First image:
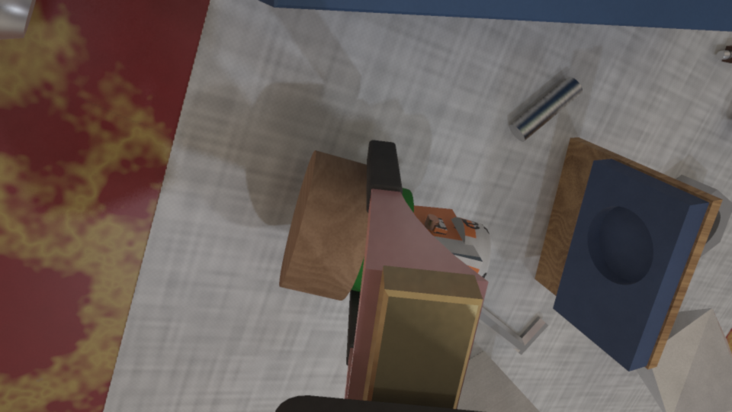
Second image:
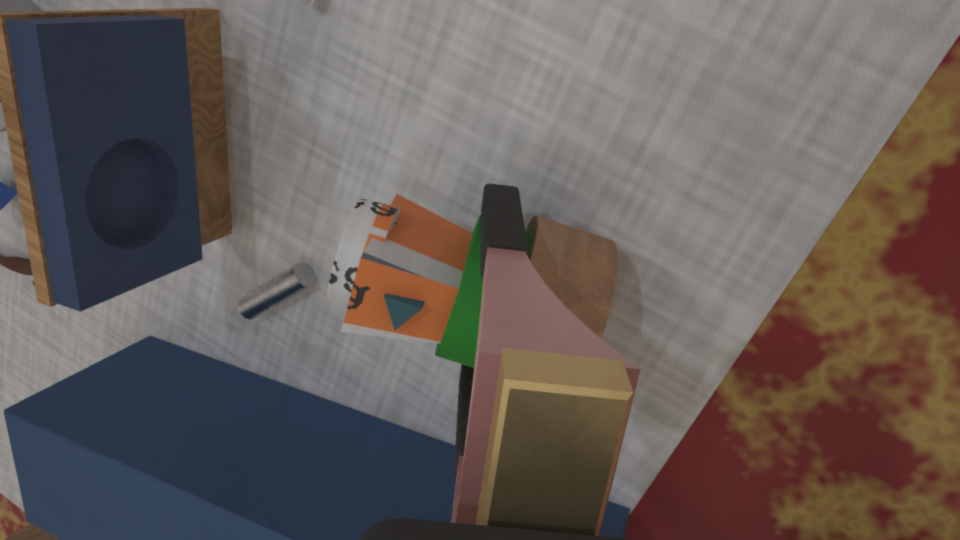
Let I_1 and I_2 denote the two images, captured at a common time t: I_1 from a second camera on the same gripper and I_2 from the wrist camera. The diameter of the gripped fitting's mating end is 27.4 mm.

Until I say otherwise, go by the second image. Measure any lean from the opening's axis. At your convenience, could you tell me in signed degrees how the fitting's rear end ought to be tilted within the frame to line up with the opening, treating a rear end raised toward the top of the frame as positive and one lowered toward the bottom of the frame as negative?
+3°

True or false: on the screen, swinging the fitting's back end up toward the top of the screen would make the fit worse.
False

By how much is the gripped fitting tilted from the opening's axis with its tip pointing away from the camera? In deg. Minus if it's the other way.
-24

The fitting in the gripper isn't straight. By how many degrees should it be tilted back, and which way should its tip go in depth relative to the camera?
24°, tip away from the camera

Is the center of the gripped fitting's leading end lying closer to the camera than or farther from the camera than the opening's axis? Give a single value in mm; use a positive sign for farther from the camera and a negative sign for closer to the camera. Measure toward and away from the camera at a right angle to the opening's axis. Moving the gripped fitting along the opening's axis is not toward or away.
3.7
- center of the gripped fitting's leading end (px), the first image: [473, 262]
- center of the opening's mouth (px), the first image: [618, 245]
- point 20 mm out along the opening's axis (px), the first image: [579, 252]
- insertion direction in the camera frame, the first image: [0.91, -0.10, 0.40]
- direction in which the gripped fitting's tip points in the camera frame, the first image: [0.95, 0.25, 0.19]
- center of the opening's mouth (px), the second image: [135, 194]
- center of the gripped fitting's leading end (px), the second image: [345, 249]
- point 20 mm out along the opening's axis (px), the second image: [191, 209]
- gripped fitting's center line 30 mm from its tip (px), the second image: [461, 286]
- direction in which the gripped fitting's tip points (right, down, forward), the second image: [-0.95, -0.31, -0.06]
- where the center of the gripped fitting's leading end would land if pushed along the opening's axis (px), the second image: [146, 196]
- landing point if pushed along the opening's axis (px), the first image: [612, 238]

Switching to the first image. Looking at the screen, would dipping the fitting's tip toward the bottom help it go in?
No
